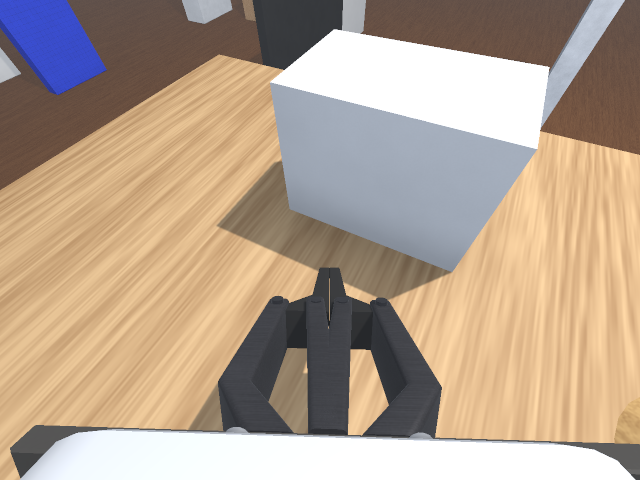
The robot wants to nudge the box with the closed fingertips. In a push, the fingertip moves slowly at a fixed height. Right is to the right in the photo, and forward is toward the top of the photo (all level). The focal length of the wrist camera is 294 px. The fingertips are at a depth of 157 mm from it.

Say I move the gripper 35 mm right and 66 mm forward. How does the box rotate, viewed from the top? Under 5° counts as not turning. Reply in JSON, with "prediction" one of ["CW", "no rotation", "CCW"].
{"prediction": "no rotation"}
